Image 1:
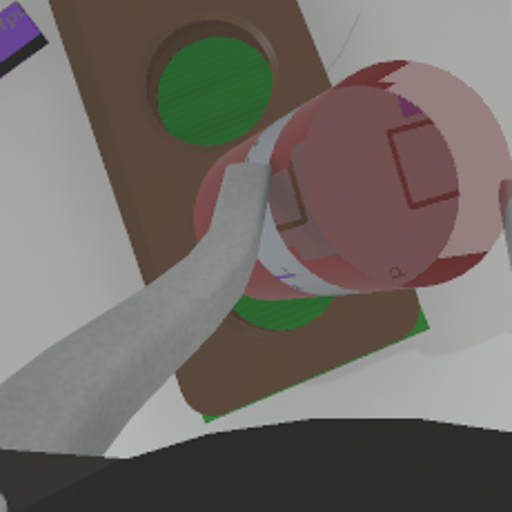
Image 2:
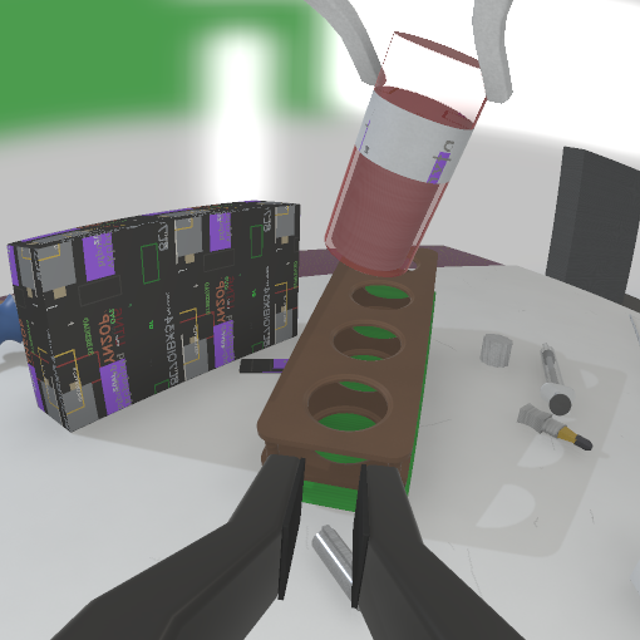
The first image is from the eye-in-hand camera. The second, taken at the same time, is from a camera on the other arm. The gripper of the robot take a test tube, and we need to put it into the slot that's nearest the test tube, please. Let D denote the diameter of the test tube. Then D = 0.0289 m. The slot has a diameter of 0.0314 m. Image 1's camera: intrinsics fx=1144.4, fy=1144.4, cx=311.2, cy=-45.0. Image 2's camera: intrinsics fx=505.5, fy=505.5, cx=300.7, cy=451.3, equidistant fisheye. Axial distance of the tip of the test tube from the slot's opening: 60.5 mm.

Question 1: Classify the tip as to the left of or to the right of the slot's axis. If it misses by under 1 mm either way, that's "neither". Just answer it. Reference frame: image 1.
right

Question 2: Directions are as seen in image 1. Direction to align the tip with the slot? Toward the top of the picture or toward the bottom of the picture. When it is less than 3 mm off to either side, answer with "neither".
down

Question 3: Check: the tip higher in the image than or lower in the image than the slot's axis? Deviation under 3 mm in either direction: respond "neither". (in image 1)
higher

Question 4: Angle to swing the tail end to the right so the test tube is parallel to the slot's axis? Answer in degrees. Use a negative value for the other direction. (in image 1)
-19

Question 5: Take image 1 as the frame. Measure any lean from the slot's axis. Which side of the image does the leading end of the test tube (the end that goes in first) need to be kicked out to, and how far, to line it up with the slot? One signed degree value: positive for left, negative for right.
-19°

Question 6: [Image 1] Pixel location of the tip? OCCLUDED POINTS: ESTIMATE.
(270, 218)

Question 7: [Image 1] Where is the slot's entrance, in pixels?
(276, 261)

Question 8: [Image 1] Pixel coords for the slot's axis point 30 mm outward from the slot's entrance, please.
(268, 255)

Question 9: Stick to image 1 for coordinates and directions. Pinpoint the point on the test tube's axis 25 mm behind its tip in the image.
(309, 205)

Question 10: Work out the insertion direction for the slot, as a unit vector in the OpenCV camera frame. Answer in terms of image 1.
[0.03, 0.30, 0.95]

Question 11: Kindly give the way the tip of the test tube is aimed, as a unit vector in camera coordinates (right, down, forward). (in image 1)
[-0.29, 0.30, 0.91]

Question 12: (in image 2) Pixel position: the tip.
(366, 251)

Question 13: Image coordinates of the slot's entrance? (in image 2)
(347, 400)

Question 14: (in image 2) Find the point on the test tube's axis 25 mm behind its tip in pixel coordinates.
(392, 186)

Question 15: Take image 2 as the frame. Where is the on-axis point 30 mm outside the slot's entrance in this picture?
(350, 335)

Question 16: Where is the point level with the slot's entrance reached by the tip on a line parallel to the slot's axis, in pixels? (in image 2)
(360, 396)

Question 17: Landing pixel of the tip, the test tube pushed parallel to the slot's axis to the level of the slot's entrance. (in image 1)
(286, 238)

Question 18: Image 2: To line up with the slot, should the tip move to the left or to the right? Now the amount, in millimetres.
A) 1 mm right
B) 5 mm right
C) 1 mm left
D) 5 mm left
D

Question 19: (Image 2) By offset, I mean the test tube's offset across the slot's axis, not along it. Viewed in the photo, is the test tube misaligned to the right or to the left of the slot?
Right
